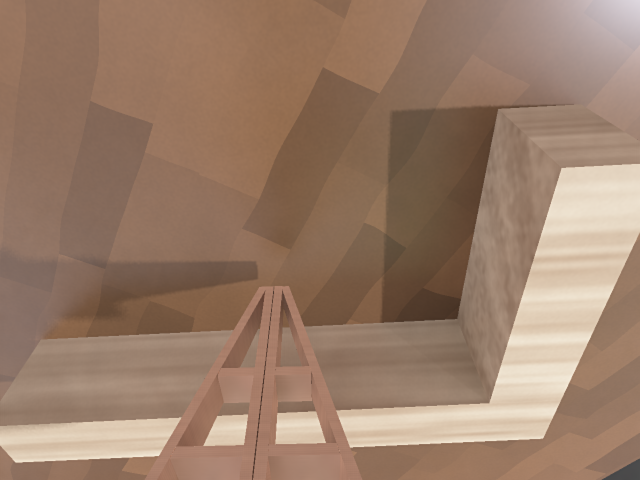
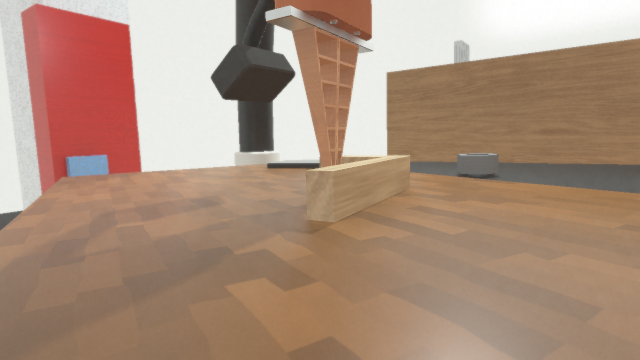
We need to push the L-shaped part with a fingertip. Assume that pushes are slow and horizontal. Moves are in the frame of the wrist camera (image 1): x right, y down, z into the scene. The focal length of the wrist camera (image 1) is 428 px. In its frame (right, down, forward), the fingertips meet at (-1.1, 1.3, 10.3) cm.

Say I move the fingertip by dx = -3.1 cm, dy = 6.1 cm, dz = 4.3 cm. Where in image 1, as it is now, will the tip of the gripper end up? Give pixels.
(195, 457)

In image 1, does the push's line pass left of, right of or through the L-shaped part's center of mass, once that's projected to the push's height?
Left of it

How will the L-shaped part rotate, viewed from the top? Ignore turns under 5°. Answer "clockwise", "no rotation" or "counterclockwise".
counterclockwise
